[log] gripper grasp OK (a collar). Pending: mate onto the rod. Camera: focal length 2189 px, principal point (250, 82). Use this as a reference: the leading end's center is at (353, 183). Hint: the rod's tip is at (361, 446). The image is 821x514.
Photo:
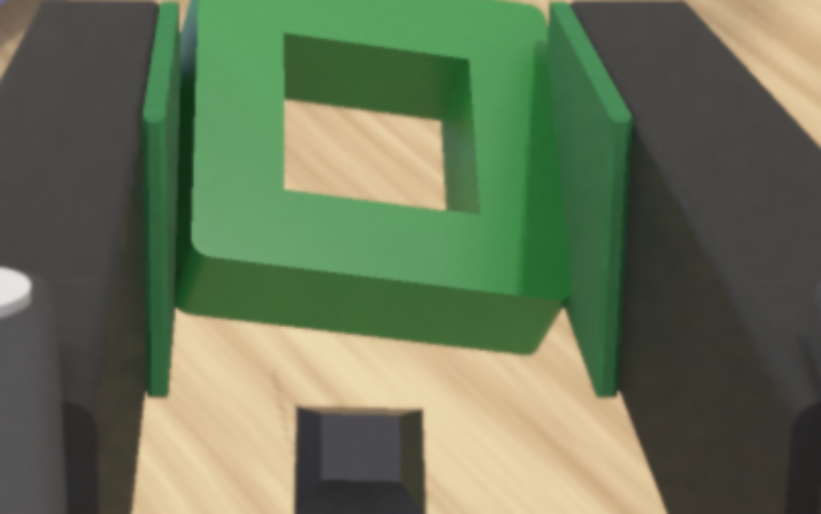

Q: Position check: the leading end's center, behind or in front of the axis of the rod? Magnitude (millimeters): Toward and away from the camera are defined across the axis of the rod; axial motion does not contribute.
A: Behind, 1 mm
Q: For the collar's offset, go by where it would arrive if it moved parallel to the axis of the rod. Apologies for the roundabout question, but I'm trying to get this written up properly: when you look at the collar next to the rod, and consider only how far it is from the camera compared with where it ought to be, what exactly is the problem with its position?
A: It's too far from the camera
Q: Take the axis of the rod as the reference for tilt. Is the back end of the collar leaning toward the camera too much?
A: Yes
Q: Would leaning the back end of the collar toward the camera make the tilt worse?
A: Yes
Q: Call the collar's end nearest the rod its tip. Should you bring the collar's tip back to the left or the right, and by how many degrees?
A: The right, 12°
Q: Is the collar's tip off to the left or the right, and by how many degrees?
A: The left, 12°
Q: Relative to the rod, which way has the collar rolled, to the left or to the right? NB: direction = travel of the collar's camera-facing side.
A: Right
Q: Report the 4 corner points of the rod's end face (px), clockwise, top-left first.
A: (322, 413), (399, 415), (401, 481), (321, 479)
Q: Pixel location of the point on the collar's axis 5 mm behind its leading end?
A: (372, 139)
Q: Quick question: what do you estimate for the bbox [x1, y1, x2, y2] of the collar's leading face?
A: [170, 20, 540, 360]
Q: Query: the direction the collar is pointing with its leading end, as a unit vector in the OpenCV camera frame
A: [-0.21, 0.61, 0.76]
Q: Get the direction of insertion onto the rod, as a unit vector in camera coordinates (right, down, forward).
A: [0.00, 0.68, 0.74]
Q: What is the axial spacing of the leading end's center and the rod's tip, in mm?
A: 30 mm
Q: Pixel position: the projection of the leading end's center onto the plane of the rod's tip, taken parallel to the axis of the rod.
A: (339, 435)
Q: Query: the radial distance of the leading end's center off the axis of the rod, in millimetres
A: 2 mm
